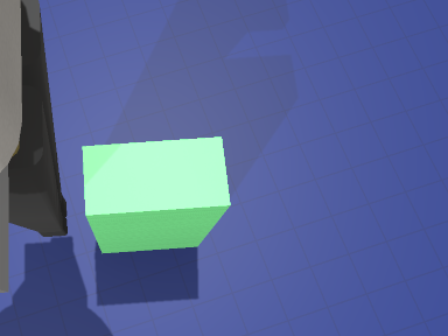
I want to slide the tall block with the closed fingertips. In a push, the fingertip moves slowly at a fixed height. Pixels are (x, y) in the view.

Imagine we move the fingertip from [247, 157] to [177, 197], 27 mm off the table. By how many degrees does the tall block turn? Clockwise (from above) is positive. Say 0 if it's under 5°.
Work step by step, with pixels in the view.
In the view, it goes mostly left.
The center of mass is at [150, 206]. Projected to the push's height, it's at [149, 212].
The push's line passes through the center of mass.
Pushing left, through the center of mass, slides it with almost no turn.
Answer: 0
